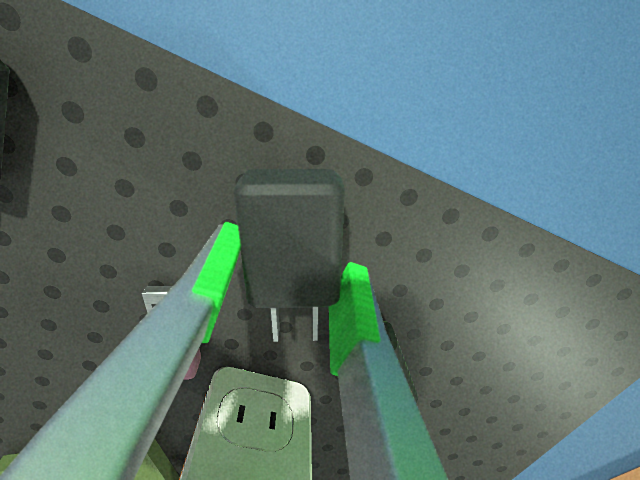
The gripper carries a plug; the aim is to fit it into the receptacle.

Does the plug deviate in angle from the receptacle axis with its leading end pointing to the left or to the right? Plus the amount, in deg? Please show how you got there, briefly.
Leading end at (295, 334)
50 mm back along its center line: (290, 191)
If it were straight, that would be at (358, 201)
The difference has a component of 64.7 px to the left
At about 3.79 px/mm, that's 64.7 / 3.79 = 17.1 mm
Its back end leans asin(17.1 / 50) = 20° that way, so its leading end points to the right
=> right, 20 degrees
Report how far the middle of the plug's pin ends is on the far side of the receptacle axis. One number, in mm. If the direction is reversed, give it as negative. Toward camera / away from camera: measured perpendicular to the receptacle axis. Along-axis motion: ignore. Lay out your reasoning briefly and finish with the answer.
Leading end at (295, 334), receptacle at (257, 417)
Gap along the axis ≈ 44.6 mm
Pushed straight in, it lands at (257, 416)
Its miss has a component of 0.1 px further from the camera
Scale that way ≈ 2.41 px/mm
Offset = 0.1 / 2.41 = 0.0 mm
=> 0.0
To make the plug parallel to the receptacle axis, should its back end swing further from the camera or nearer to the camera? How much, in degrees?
further, 7 degrees
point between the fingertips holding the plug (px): (290, 266)
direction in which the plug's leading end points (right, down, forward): [-0.01, 0.88, 0.47]
